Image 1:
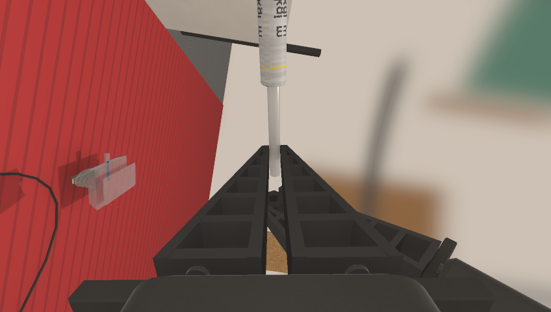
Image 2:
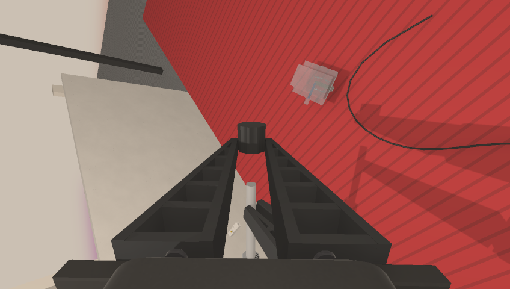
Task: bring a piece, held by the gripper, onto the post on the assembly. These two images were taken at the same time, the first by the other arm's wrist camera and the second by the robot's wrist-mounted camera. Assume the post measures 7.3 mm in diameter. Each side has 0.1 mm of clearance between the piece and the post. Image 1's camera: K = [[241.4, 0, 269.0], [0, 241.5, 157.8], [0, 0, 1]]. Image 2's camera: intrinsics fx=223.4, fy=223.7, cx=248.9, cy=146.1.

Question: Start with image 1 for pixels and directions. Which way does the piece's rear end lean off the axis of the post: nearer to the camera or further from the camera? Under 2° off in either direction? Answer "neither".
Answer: neither
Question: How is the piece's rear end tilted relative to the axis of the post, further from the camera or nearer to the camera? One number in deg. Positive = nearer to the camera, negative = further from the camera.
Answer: 0
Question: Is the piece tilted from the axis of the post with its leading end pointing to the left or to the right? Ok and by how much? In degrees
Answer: 0°
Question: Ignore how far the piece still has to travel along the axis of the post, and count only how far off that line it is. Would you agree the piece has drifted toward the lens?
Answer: No
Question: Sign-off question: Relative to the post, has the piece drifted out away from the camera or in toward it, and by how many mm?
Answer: Out away from the camera, 1.8 mm
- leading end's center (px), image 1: (273, 198)
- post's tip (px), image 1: (275, 173)
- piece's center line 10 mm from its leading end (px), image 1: (273, 207)
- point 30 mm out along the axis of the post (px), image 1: (275, 204)
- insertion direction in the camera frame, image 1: [-0.03, -0.83, -0.55]
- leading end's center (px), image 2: (251, 149)
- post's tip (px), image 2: (251, 184)
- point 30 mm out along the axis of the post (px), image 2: (251, 144)
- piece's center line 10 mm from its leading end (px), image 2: (251, 135)
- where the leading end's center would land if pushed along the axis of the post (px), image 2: (251, 182)
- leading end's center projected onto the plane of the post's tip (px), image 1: (272, 172)
